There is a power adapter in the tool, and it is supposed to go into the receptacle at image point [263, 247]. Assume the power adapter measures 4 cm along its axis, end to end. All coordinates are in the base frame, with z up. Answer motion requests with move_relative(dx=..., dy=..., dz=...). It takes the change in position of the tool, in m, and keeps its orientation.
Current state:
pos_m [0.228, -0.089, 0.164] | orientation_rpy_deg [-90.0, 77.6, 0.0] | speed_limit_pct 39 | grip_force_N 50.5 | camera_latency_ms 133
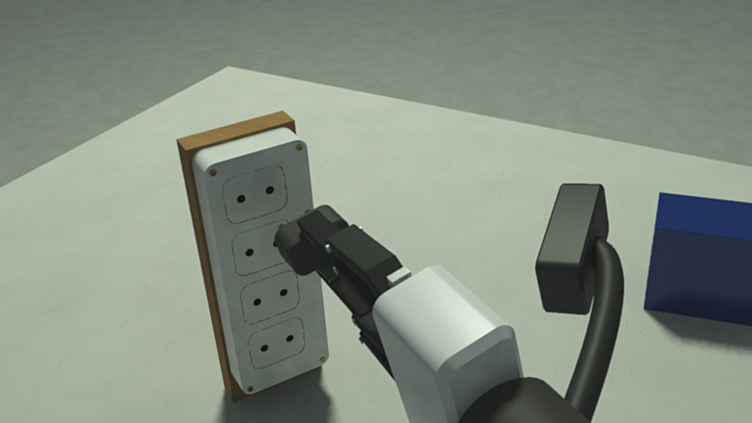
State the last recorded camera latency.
133 ms
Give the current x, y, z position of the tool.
[0.228, -0.089, 0.164]
